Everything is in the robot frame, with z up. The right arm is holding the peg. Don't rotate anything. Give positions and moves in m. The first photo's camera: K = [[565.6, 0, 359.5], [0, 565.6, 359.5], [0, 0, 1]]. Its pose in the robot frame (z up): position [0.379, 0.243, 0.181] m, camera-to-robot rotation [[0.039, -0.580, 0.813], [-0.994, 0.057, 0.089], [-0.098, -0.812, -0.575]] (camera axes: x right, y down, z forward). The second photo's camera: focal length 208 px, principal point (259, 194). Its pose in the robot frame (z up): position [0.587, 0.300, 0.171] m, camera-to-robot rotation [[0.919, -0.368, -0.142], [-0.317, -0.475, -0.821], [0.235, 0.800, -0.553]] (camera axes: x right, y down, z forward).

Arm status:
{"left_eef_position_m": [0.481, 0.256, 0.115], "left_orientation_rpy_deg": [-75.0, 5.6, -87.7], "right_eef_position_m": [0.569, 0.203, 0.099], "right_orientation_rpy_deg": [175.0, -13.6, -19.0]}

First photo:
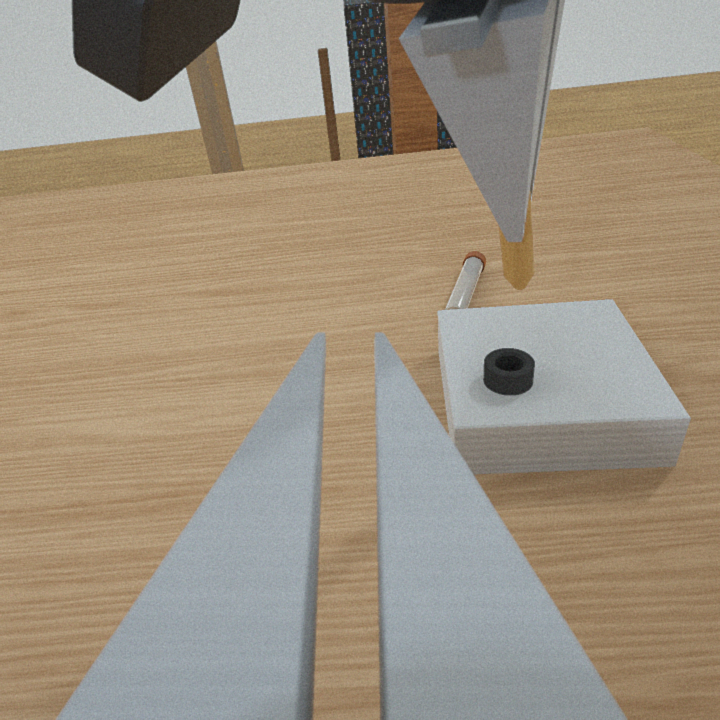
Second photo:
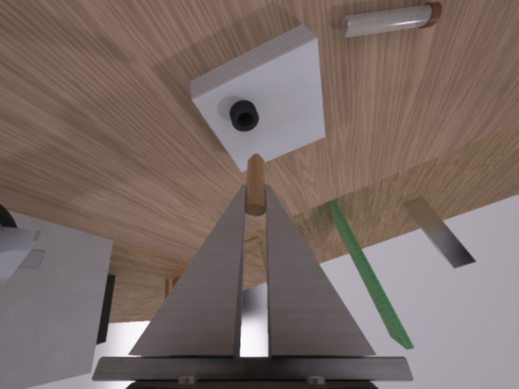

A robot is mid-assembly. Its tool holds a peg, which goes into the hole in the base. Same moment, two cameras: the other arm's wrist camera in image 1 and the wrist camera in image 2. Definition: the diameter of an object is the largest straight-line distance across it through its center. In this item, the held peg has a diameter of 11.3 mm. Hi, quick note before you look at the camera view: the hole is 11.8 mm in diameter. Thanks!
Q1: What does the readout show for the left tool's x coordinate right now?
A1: 0.481
